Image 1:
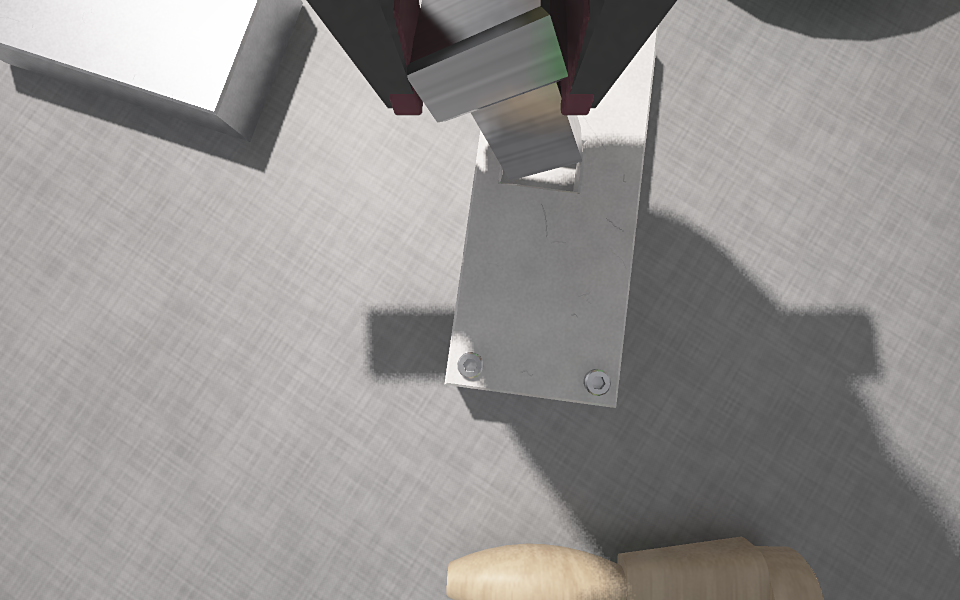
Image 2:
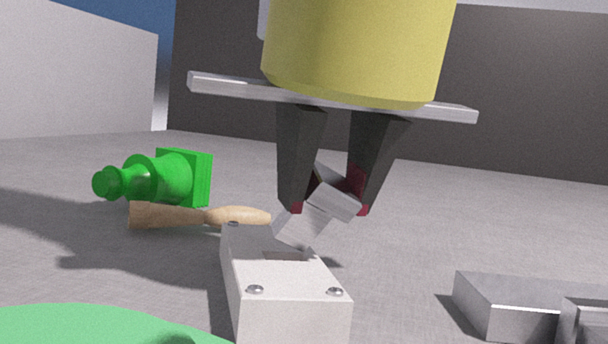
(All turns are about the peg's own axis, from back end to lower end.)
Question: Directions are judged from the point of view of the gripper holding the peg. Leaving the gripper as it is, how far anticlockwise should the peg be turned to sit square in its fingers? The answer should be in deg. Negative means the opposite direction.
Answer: +3.7
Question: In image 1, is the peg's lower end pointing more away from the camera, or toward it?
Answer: Away
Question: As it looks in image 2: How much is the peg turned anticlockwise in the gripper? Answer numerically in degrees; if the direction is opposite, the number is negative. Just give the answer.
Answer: -3.7
